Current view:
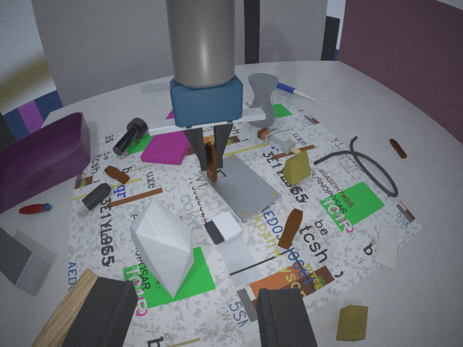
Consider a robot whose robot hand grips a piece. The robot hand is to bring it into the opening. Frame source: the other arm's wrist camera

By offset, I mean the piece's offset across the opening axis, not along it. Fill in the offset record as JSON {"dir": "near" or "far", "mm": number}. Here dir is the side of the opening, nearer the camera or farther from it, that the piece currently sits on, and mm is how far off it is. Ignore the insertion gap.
{"dir": "near", "mm": 5.3}
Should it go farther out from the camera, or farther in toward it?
Farther out from the camera, 5.3 mm.
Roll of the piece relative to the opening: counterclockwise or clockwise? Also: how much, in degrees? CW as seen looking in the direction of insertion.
Can't tell exactly from this view: probably between 27° clockwise and 5° counterclockwise. I'd look again from closer, or from another side.
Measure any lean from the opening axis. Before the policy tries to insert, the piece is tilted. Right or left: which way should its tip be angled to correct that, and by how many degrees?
Right, 2 degrees
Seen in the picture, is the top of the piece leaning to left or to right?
right
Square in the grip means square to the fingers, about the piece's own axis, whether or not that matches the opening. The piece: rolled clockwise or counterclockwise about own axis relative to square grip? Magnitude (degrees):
Can't tell exactly from this view: somewhere between 10° counterclockwise and 42° counterclockwise. A closer look or another angle would help.
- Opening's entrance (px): (220, 174)
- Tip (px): (212, 178)
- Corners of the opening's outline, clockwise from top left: (214, 172), (219, 169), (226, 176), (221, 179)
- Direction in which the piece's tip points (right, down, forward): [-0.01, 0.71, 0.70]
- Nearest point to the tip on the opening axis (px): (220, 174)
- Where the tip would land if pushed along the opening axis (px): (212, 178)
